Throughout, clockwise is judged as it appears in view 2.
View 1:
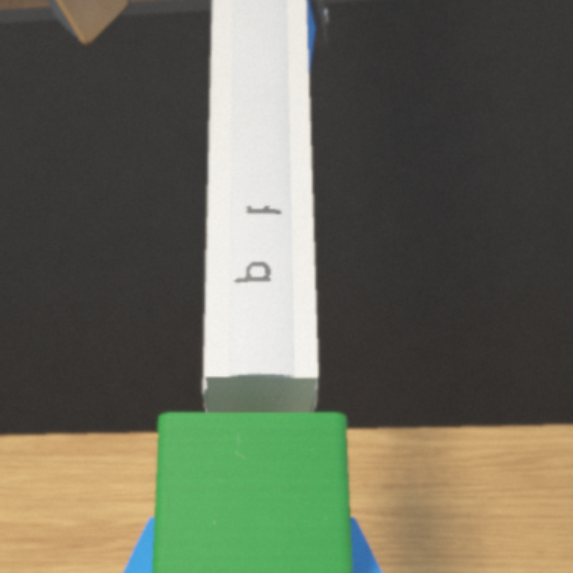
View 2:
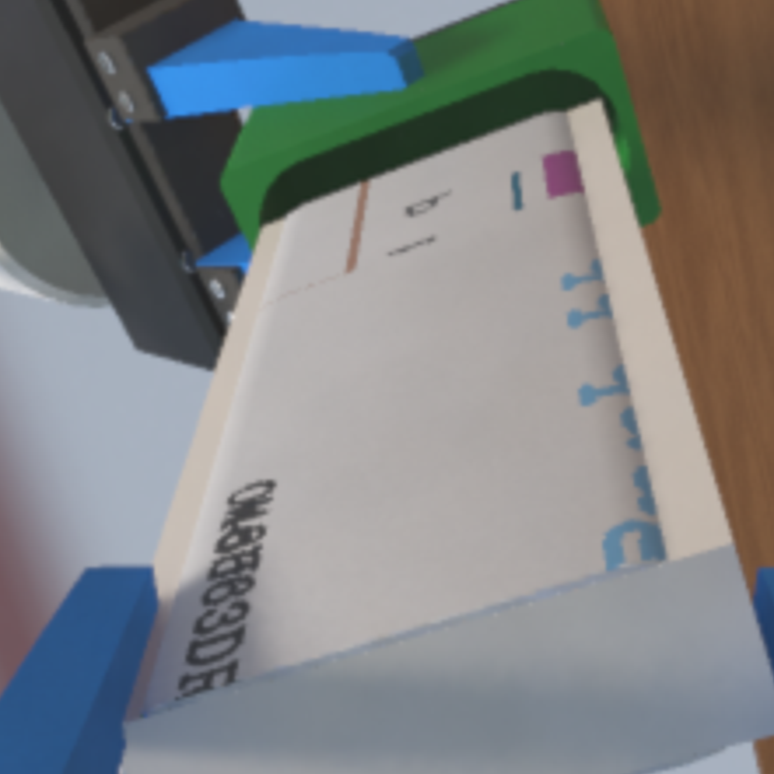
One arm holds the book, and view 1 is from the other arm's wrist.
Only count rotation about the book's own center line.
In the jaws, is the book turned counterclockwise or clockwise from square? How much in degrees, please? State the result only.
Counterclockwise, 21 degrees

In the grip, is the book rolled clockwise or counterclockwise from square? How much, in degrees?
Counterclockwise, 21 degrees
